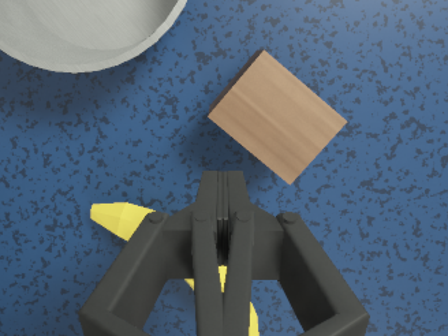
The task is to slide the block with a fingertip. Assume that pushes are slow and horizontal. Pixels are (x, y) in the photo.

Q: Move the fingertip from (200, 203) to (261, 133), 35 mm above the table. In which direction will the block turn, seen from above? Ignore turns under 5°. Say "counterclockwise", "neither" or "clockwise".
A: neither
